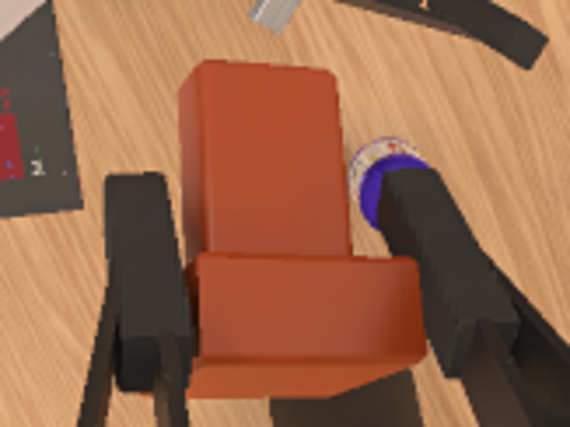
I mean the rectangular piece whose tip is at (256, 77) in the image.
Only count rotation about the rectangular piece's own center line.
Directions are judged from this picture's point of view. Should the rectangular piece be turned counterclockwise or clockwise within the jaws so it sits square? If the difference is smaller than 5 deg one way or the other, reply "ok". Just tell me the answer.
Counterclockwise
